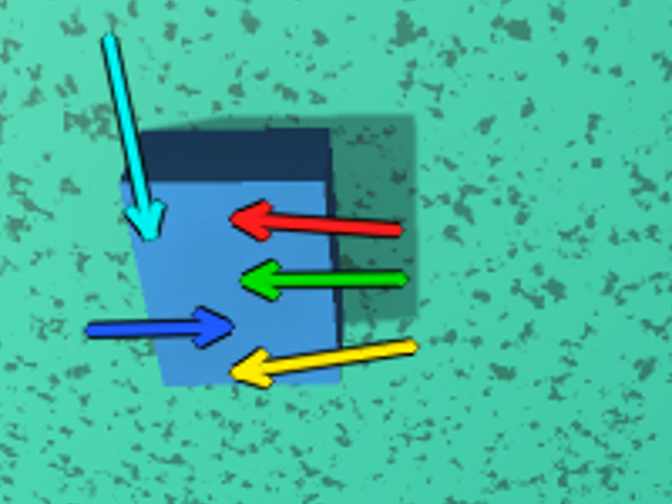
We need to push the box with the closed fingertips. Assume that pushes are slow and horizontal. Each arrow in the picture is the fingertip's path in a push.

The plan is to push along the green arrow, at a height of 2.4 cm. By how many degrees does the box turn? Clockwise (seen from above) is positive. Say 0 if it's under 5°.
0

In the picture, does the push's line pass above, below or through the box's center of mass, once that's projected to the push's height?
Through it

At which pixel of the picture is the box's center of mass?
(243, 261)

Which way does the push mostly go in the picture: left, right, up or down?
left

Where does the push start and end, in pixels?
From (401, 278) to (246, 280)
